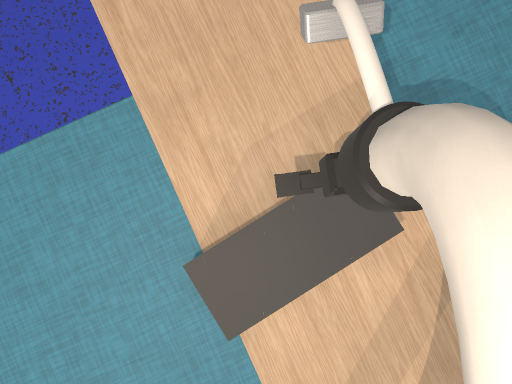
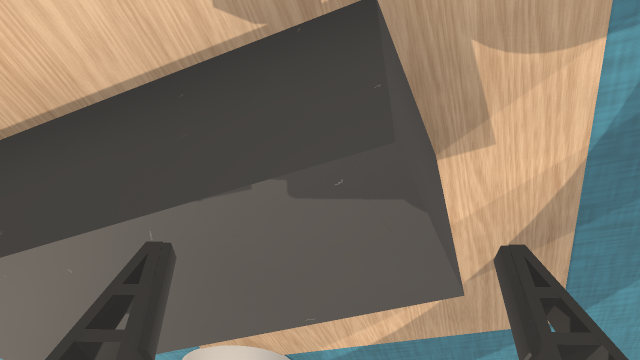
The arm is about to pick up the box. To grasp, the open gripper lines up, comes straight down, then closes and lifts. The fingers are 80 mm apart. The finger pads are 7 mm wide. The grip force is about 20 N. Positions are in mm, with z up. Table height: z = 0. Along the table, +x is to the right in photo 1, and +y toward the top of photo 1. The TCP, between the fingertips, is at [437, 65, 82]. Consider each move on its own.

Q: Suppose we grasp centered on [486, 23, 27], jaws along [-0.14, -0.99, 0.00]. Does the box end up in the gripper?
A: No

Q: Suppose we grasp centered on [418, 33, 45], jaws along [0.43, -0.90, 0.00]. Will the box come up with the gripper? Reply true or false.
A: false

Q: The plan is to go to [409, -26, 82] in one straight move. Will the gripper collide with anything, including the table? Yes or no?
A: No

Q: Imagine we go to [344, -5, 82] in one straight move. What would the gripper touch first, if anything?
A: Nothing

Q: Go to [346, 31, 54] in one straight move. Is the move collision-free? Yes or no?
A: No

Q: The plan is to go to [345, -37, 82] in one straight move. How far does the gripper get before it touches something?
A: All the way
